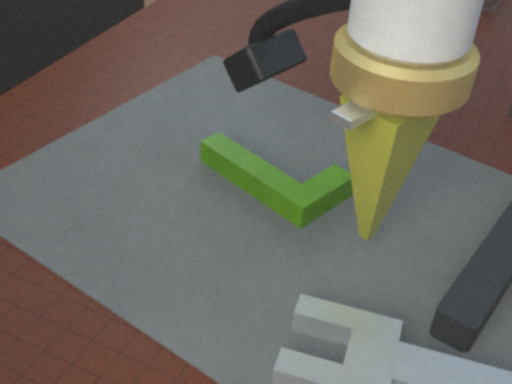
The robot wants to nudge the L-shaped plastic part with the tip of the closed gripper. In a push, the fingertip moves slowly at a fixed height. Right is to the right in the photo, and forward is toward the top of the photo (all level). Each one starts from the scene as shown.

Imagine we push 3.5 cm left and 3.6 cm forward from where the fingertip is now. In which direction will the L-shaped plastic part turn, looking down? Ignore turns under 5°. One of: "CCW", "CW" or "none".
none

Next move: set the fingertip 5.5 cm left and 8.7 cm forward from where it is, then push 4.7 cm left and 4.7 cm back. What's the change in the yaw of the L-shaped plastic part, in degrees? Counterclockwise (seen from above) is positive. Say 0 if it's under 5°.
48

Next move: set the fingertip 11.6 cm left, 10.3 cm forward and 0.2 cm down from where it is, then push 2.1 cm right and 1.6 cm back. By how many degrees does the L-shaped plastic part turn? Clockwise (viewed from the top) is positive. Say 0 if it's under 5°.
0

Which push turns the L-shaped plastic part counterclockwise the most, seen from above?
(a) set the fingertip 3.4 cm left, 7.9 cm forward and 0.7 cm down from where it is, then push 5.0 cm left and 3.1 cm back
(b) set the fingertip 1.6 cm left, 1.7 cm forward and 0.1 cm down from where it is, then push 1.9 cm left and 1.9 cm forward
(a)

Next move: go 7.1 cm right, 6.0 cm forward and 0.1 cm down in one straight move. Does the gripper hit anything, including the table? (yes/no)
no

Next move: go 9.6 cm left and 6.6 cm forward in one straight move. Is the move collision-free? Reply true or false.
false
